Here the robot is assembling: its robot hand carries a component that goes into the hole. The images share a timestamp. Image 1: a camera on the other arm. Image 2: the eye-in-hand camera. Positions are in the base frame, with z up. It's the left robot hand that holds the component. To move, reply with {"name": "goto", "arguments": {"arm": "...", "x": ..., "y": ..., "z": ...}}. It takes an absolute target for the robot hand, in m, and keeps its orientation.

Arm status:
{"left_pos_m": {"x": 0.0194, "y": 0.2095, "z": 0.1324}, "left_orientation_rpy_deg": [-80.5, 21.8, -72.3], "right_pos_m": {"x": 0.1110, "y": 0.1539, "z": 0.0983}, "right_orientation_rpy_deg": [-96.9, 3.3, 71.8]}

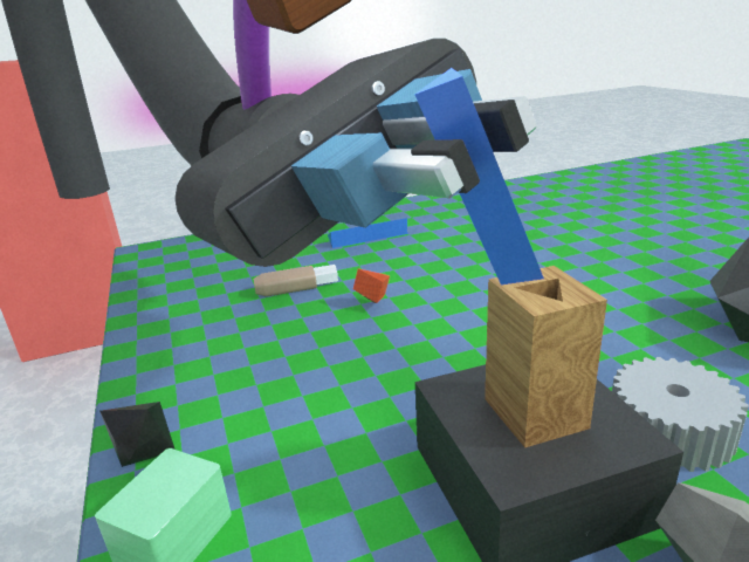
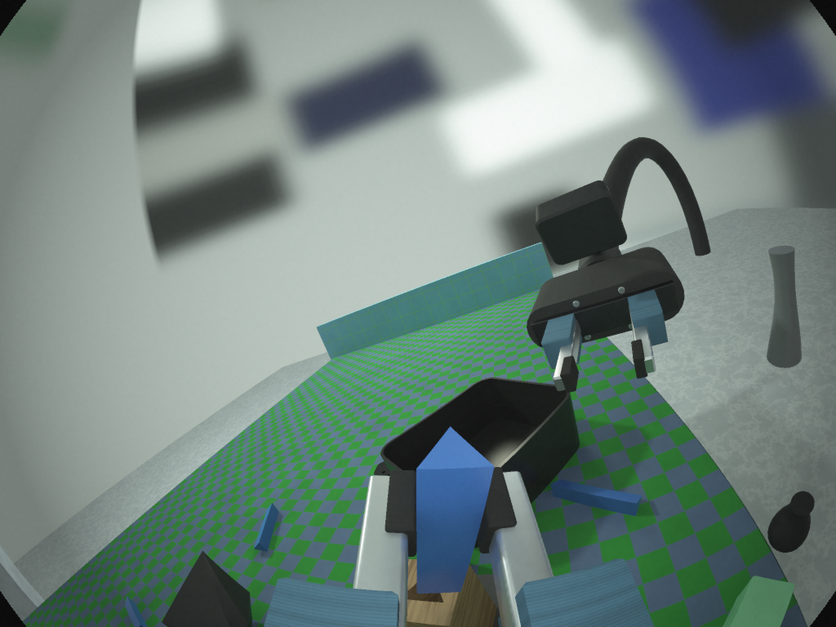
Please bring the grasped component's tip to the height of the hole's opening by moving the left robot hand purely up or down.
{"name": "goto", "arguments": {"arm": "left", "x": 0.0194, "y": 0.2095, "z": 0.1257}}
